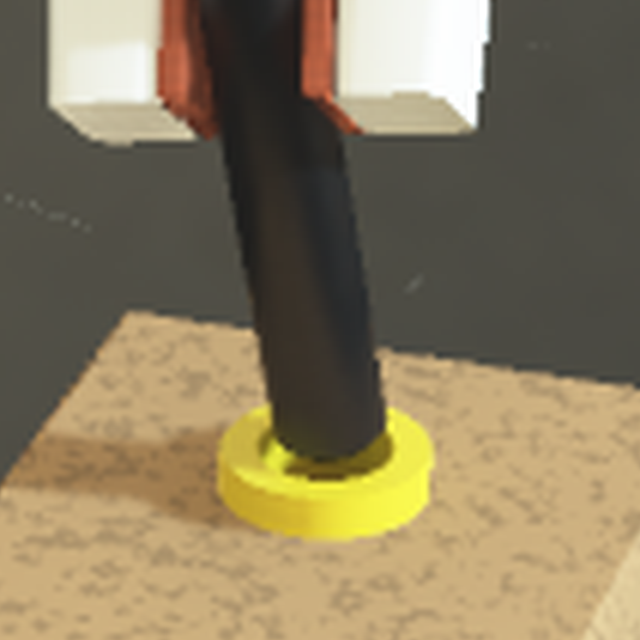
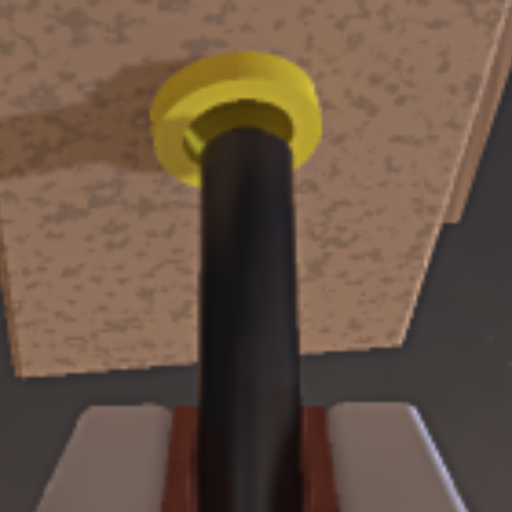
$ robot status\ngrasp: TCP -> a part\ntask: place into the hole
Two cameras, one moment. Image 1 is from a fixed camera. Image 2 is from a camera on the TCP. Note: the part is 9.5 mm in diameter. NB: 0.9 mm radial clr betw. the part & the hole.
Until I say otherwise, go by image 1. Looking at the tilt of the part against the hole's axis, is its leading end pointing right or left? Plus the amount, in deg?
right, 9.0 degrees

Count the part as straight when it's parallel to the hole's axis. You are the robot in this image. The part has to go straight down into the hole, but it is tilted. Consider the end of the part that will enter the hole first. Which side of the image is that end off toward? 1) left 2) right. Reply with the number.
2

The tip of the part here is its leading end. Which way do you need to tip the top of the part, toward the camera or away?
away

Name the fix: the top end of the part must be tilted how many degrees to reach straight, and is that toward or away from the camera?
5.6 degrees away from the camera
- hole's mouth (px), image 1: (325, 447)
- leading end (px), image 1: (333, 441)
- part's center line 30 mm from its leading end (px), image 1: (279, 130)
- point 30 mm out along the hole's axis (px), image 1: (332, 115)
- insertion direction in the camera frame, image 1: [0.06, 0.86, 0.51]
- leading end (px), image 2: (246, 142)
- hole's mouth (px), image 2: (238, 137)
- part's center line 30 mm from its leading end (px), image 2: (249, 420)
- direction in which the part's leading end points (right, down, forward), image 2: [0.00, -0.94, 0.35]
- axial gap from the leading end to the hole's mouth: 1 mm
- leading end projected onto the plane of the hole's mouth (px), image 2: (245, 137)
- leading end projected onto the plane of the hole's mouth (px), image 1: (333, 449)
